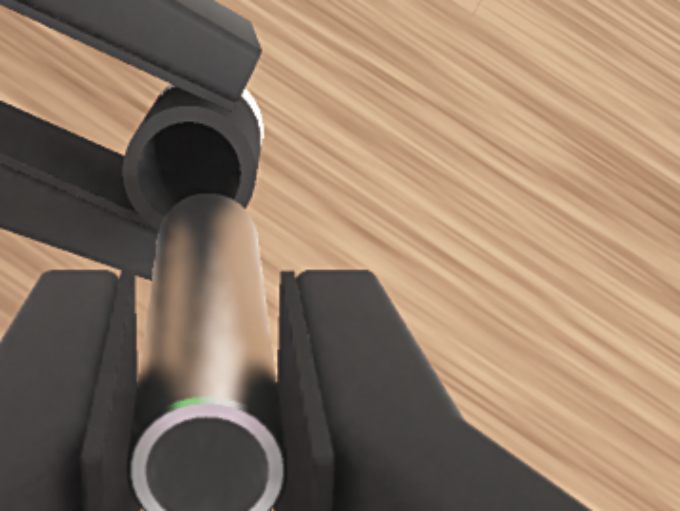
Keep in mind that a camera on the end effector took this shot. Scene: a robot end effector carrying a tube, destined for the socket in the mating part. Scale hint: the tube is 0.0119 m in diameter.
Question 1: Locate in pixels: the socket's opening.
[189, 173]
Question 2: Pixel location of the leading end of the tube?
[207, 242]
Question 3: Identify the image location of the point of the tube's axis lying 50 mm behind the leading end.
[207, 432]
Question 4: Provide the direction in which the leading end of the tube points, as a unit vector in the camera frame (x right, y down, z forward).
[0.02, -0.42, 0.91]
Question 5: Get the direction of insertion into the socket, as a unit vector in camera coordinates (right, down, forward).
[0.10, -0.42, 0.90]
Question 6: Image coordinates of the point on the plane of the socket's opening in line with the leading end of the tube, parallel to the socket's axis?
[212, 223]
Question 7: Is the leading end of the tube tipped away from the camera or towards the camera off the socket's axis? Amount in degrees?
Away, 1°
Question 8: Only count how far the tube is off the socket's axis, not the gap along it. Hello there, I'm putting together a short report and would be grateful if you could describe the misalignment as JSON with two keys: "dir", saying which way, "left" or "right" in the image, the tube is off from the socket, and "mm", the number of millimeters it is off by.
{"dir": "right", "mm": 4.6}
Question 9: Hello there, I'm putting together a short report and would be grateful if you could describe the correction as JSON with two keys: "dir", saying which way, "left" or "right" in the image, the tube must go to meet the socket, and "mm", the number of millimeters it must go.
{"dir": "left", "mm": 4.6}
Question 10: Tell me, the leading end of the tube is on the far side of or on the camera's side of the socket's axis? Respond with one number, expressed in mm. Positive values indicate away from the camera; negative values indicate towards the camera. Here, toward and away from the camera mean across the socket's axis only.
5.1
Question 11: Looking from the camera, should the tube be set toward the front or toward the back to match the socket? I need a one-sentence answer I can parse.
It should be set toward the front.
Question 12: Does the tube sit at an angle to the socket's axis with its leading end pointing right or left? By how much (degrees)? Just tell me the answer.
Left, 4°
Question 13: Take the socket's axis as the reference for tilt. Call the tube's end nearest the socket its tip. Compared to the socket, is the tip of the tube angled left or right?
Left.
